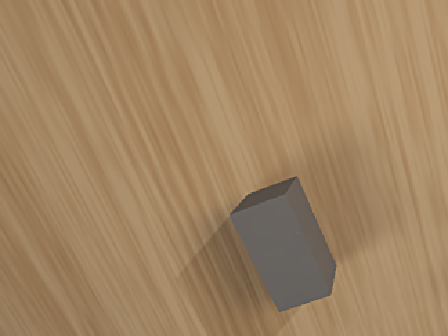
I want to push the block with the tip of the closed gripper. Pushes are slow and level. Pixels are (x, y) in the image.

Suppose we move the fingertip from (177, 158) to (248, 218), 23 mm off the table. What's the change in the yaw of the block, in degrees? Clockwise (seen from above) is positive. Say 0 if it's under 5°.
0
